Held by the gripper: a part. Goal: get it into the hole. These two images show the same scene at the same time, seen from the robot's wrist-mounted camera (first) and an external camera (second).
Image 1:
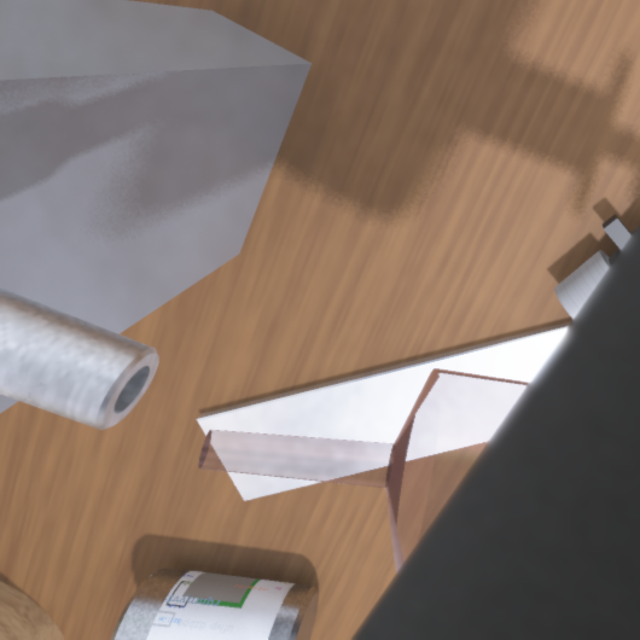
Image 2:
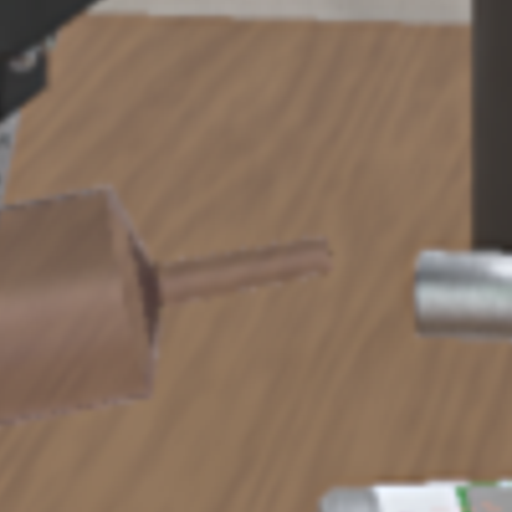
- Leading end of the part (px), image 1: [205, 448]
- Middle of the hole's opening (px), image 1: [132, 389]
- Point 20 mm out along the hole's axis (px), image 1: [315, 458]
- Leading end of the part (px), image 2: [328, 253]
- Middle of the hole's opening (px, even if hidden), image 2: [419, 294]
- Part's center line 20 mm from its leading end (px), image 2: [145, 288]
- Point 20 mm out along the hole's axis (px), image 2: [235, 285]
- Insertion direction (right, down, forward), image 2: [0.99, 0.05, -0.14]
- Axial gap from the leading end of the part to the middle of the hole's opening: 9.8 mm
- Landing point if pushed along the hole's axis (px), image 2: [419, 257]
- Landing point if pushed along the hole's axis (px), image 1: [105, 412]
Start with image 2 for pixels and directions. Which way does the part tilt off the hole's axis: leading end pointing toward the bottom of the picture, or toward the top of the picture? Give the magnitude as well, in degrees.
13° up
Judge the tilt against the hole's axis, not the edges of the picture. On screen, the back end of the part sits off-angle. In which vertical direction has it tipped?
Down
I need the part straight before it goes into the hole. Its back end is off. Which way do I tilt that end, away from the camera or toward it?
Away from the camera.
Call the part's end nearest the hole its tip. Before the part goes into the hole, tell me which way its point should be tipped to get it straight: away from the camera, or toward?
Toward
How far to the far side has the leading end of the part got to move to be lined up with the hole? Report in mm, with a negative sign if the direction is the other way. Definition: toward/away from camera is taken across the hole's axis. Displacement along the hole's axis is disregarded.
+1.0
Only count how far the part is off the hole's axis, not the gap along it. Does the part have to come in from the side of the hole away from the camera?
No
